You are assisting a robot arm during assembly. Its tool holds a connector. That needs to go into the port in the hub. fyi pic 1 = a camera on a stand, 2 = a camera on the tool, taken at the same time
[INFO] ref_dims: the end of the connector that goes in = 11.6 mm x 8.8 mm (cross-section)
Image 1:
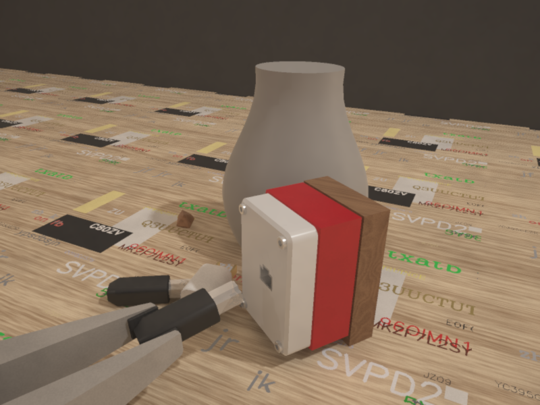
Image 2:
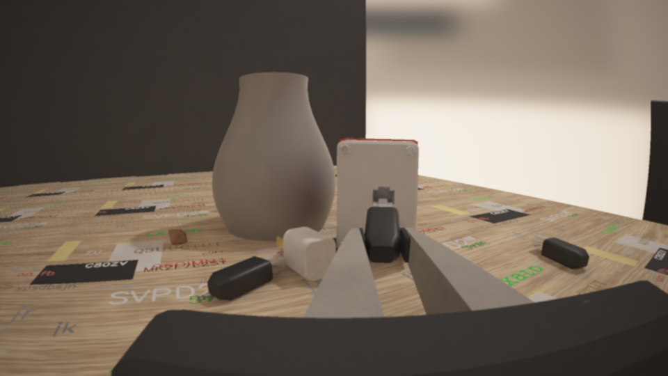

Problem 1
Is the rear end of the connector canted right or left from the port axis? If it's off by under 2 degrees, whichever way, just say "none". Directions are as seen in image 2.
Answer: none
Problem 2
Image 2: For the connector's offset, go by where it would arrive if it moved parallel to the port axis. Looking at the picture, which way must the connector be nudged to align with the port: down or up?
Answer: Up
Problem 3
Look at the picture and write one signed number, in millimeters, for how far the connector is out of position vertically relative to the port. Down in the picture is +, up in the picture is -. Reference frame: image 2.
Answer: +3.1 mm
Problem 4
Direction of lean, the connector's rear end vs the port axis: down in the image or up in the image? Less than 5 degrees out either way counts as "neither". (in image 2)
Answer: down
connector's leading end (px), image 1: [237, 290]
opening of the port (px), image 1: [265, 277]
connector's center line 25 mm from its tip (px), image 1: [194, 313]
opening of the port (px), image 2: [383, 197]
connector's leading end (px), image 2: [382, 207]
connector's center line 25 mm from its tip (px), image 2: [382, 225]
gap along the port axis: 16.6 mm
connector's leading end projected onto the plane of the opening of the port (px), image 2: [383, 201]
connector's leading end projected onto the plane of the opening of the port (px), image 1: [265, 282]
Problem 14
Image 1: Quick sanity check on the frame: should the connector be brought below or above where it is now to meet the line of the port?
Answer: Above
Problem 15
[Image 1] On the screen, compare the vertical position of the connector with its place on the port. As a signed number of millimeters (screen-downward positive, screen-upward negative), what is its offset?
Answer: +2.3 mm
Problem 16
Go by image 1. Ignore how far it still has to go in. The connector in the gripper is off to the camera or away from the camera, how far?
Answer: Away from the camera, 2.1 mm.
